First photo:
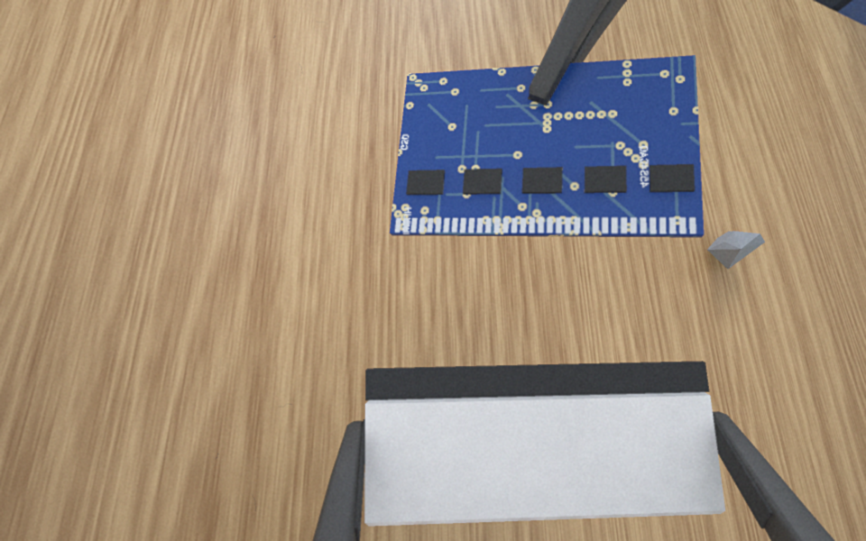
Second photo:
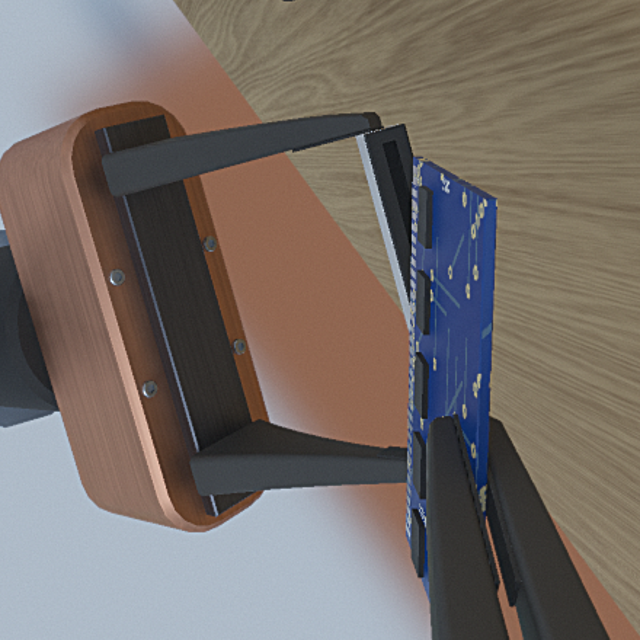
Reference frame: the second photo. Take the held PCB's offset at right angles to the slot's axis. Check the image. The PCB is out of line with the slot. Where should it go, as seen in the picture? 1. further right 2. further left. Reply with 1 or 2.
1
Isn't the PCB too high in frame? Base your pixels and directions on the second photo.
No
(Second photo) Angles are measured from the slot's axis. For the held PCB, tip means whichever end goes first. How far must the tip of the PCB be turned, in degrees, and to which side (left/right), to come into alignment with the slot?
4 degrees, right
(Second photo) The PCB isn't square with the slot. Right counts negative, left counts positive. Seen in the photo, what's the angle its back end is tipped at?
-4°
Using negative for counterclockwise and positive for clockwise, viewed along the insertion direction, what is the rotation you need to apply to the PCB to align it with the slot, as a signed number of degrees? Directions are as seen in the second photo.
-15°
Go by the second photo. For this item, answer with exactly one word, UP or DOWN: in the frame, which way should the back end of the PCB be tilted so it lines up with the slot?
UP
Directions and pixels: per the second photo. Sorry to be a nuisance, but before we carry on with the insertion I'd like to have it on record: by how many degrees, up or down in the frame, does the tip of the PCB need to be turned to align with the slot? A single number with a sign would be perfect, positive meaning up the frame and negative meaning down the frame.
-6°
